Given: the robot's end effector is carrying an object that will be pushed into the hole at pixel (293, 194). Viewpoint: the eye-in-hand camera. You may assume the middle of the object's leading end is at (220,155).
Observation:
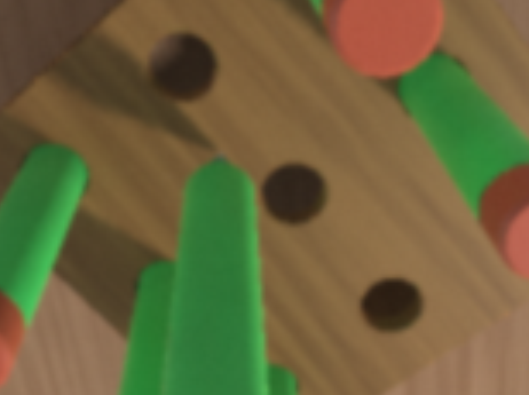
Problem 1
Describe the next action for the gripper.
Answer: Shift the object 17 mm to the right and 12 mm away from the viewer. Then guide it straight in.
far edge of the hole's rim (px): (295,223)
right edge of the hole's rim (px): (325,191)
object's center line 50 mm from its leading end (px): (217,252)
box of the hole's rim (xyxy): [260, 163, 325, 223]
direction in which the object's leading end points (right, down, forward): [0.01, -0.45, 0.89]
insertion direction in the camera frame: [0.00, -0.44, 0.90]
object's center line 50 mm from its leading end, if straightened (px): (217,250)
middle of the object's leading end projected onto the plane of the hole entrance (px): (220,153)
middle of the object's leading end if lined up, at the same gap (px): (293,196)
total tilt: 0.7°
